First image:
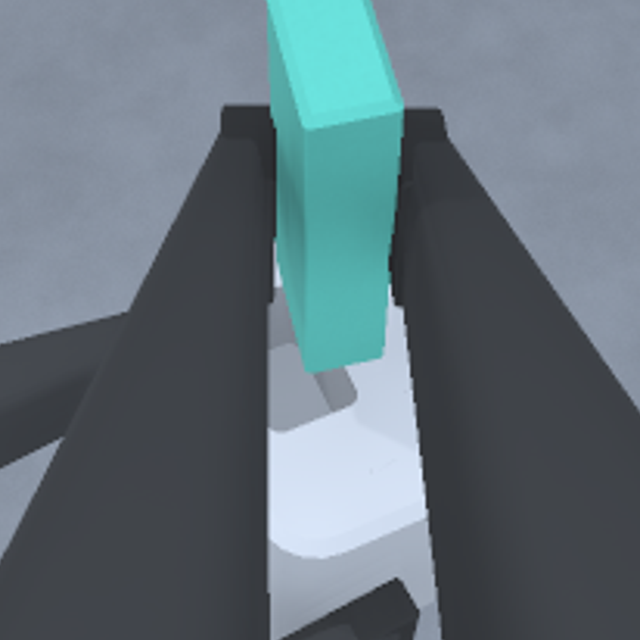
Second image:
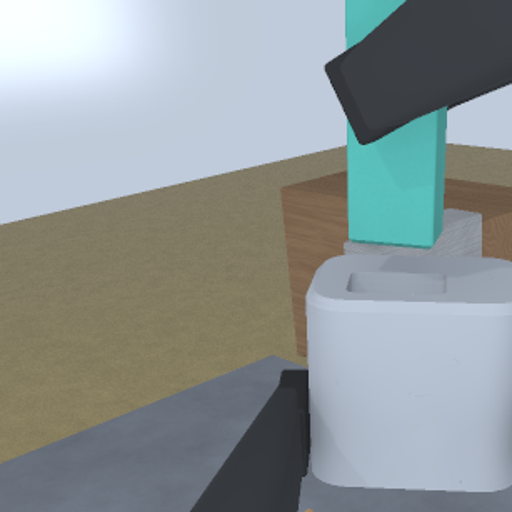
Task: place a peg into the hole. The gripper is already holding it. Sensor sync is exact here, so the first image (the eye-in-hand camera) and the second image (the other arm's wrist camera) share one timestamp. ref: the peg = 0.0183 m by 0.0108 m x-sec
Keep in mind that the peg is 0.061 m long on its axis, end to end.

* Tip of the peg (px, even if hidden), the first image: (329, 309)
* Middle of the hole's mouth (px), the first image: (287, 355)
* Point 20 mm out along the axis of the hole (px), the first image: (291, 285)
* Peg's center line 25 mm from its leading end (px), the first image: (330, 216)
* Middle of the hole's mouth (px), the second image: (397, 282)
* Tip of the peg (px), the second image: (395, 239)
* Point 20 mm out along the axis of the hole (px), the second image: (398, 188)
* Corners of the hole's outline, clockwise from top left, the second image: (351, 271), (446, 274), (446, 294), (345, 292)
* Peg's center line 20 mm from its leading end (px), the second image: (397, 144)
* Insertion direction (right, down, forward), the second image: [0.00, 0.90, 0.45]
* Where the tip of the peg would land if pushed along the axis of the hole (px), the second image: (395, 273)
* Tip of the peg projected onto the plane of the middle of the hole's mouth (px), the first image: (326, 335)

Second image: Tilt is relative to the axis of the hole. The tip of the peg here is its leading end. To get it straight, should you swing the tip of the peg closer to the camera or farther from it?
closer

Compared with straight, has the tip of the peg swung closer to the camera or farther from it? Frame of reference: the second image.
farther

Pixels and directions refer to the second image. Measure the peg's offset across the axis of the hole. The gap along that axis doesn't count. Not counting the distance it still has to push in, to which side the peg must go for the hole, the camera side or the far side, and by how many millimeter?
To the camera side, 6.4 mm.

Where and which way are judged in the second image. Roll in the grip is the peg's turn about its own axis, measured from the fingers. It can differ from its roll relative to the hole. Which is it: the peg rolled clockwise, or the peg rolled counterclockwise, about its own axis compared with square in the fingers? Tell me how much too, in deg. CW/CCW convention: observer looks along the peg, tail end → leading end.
13 degrees counterclockwise

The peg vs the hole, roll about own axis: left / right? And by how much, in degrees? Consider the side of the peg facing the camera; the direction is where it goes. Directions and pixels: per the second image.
11 degrees left

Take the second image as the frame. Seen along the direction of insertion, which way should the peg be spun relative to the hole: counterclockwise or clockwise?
It should be spun counterclockwise.
